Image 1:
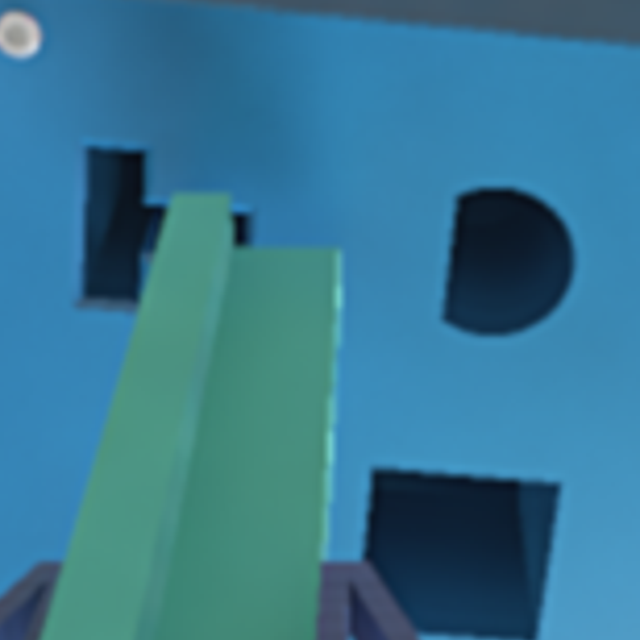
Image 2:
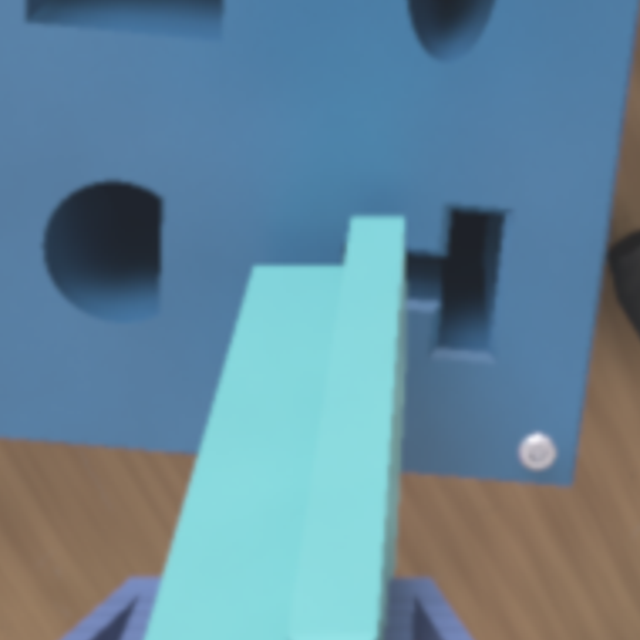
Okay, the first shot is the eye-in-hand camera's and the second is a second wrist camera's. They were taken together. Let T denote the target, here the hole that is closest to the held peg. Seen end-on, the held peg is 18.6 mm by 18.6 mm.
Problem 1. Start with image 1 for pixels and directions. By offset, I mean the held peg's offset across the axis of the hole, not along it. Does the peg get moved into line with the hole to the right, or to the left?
left

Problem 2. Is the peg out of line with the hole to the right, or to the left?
right

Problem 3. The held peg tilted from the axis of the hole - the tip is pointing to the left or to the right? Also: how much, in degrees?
0°
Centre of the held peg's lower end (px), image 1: (259, 267)
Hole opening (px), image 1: (164, 233)
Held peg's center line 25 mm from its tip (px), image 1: (244, 358)
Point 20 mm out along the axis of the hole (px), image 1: (144, 299)
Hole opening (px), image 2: (423, 280)
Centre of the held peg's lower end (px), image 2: (330, 286)
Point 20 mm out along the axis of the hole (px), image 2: (421, 339)
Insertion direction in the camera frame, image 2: [0.00, -0.40, 0.92]
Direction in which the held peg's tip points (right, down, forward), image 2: [0.00, -0.40, 0.92]
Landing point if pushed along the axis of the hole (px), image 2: (333, 268)
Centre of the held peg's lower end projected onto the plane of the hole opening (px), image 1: (262, 246)
